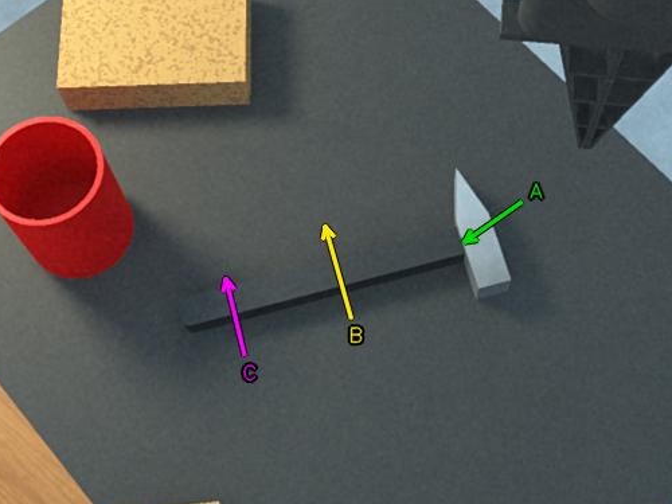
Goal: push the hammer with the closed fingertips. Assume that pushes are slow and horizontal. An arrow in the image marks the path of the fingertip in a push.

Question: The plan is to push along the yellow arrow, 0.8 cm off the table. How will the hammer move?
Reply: It slides, and turns clockwise by about 30° (seen from above).

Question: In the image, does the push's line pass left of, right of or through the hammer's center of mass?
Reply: Left of it

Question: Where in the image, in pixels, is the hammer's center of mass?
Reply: [458, 247]

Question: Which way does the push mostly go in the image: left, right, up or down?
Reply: up
